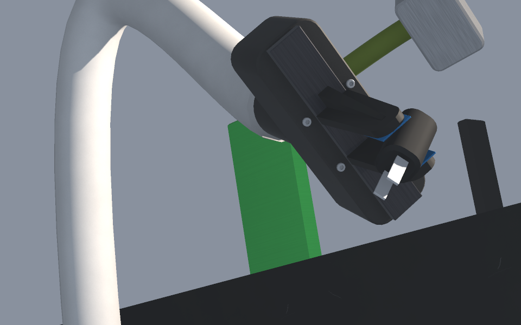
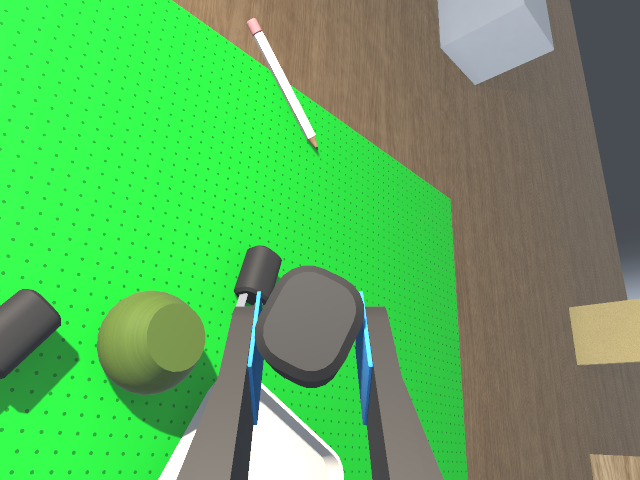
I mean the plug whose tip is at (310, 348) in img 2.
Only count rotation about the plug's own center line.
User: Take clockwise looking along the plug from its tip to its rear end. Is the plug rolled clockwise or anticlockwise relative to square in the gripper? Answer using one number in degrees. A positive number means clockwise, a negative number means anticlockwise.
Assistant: -26.9
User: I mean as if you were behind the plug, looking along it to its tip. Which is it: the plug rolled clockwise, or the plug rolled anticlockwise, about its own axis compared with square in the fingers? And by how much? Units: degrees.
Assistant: 26.9 deg clockwise
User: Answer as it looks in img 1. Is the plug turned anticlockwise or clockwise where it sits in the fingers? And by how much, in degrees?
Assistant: 26.9 deg anticlockwise
